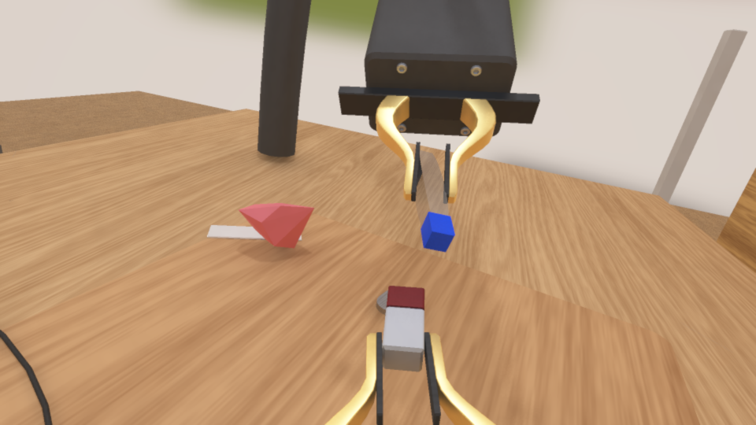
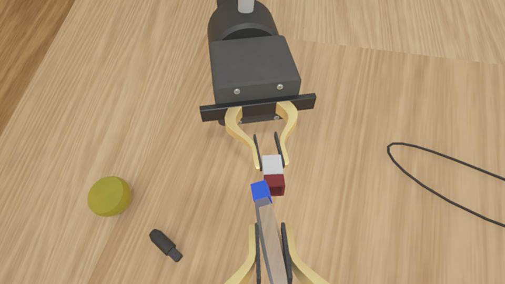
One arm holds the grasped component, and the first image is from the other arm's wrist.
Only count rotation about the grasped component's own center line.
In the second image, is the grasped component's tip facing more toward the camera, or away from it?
away

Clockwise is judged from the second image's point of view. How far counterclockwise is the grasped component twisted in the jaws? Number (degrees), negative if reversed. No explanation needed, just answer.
+16
